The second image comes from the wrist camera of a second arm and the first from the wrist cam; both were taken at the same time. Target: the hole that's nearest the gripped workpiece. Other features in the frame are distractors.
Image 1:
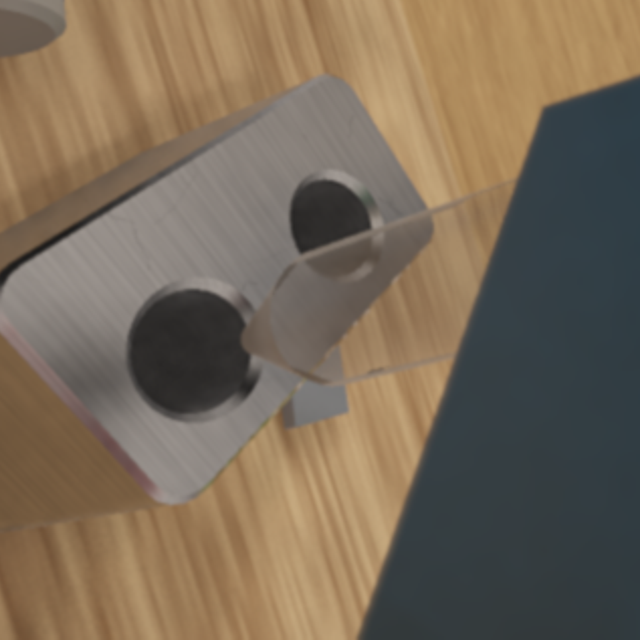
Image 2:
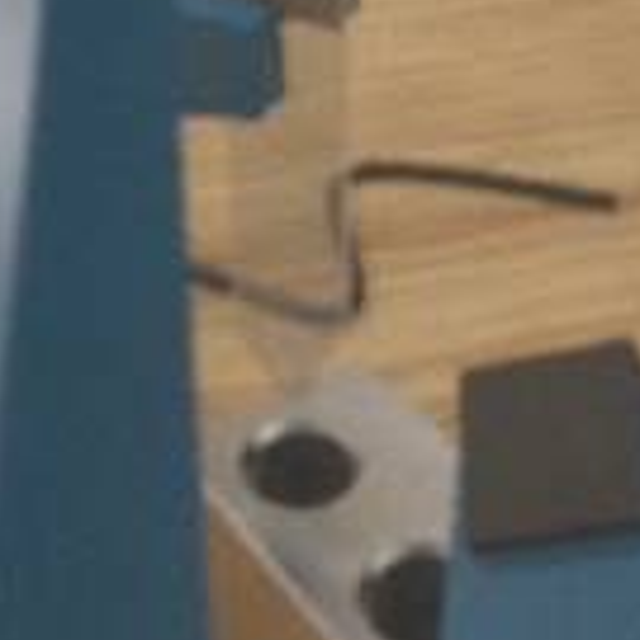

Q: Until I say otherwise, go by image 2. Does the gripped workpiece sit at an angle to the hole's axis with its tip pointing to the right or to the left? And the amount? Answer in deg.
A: Left, 0.8°
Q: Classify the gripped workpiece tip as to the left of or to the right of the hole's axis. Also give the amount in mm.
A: Left, 1.1 mm
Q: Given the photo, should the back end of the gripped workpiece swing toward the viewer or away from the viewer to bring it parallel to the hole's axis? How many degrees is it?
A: Toward, 3.1°
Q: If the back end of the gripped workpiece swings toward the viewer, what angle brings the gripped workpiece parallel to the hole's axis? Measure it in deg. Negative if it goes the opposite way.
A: 3.1
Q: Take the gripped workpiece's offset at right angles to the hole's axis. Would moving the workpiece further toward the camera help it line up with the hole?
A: Yes
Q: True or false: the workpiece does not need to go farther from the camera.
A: True
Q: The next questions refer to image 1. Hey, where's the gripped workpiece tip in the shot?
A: (256,338)
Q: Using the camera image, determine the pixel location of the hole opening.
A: (201,348)
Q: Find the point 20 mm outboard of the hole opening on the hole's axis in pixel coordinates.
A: (282,326)
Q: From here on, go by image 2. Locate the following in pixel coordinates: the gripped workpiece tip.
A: (293,394)
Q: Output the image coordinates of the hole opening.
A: (301,462)
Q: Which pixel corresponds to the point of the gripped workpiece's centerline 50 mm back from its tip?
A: (288,174)
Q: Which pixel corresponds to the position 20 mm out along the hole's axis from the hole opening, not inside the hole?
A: (298,388)
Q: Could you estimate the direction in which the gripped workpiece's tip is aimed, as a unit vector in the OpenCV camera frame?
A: [-0.01, 0.87, 0.49]
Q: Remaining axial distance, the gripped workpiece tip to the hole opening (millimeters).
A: 16.5 mm
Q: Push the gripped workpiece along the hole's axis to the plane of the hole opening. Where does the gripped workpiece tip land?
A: (295,455)
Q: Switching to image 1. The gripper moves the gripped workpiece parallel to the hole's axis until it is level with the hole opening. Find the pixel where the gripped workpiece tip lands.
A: (190,356)
